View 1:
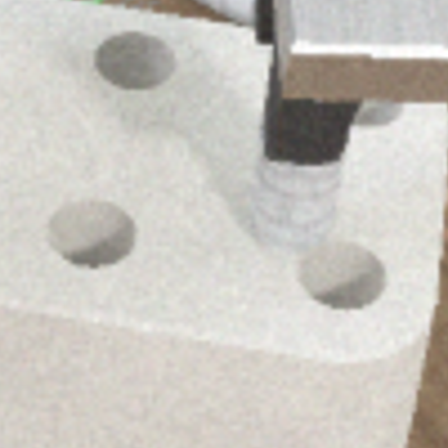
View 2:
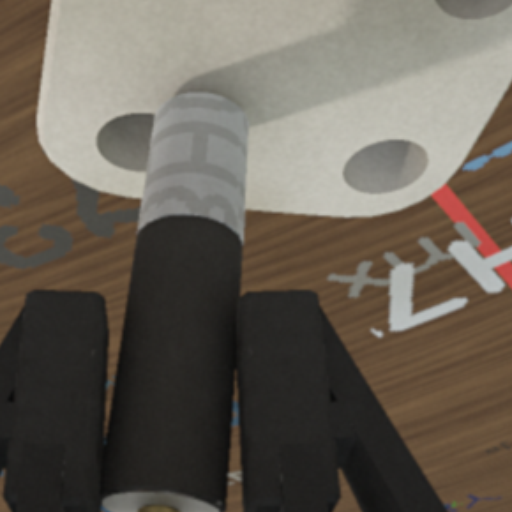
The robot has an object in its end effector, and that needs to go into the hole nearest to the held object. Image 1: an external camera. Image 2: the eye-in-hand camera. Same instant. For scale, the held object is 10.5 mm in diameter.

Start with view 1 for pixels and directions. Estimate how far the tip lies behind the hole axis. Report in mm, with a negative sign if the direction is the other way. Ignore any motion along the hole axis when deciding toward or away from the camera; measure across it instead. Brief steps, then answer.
View 1: tip at [290, 219], hole at [342, 274]
View 2: tip at [201, 122], hole at [142, 143]
Let g be the gap along the axis, d the offset away from view 1's camera, and s the offset to the right in view 1
s ≈ -7.3 mm
In view 1 it looks 5.2 mm out along the axis: 0.67 g + 0.74 d + 0.01 s = 5.2
In view 2 it looks 6.5 mm across the axis (right is positive): 0.99 d - 0.16 s = 6.5
Solving: g = 1.9 mm, d = 5.4 mm
So: 5.4
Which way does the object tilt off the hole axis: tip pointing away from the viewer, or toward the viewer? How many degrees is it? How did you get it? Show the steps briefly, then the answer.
Tip at [290, 219]
10 mm back along its center line: [299, 166]
If it were straight, that would be at [299, 160]
The difference has a component of 5.8 px toward the viewer
At about 6.1 px/mm, that's 5.8 / 6.1 = 1.0 mm
Its rear end leans asin(1.0 / 10) = 6° that way, so its tip points away from the viewer
So: Away, 6°
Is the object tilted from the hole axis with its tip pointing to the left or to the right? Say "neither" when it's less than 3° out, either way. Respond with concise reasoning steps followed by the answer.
Tip at [290, 219]
10 mm back along its center line: [299, 166]
If it were straight, that would be at [299, 160]
The difference has a component of 1.1 px to the right
At about 8.4 px/mm, that's 1.1 / 8.4 = 0.1 mm
Its rear end leans asin(0.1 / 10) = 1° that way, so its tip points to the left
So: neither
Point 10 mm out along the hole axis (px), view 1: [352, 216]
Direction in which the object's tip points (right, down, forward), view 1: [-0.10, 0.77, 0.63]
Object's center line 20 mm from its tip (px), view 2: [186, 273]
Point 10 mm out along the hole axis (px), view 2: [140, 212]
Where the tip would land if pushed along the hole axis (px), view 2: [201, 109]
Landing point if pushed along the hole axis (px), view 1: [288, 230]
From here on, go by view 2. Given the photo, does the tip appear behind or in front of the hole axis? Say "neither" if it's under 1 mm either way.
In front
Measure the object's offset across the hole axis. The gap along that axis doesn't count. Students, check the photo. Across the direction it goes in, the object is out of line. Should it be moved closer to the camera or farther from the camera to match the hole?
Farther
